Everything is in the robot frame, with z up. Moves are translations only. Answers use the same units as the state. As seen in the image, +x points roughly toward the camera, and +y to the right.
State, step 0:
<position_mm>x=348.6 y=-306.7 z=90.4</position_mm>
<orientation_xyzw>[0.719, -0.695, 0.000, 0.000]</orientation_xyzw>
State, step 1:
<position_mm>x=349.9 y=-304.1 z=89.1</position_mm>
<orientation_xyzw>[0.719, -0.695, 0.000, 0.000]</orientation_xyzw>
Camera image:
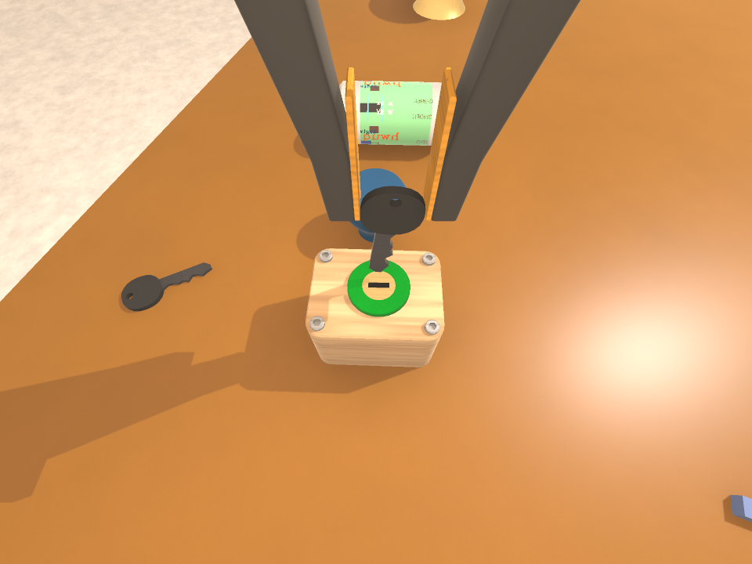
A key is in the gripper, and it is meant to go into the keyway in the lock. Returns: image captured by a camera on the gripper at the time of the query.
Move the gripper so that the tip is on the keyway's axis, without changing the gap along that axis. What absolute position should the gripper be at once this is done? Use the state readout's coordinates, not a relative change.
x=354.3 y=-303.7 z=89.1

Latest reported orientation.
[0.719, -0.695, 0.000, 0.000]
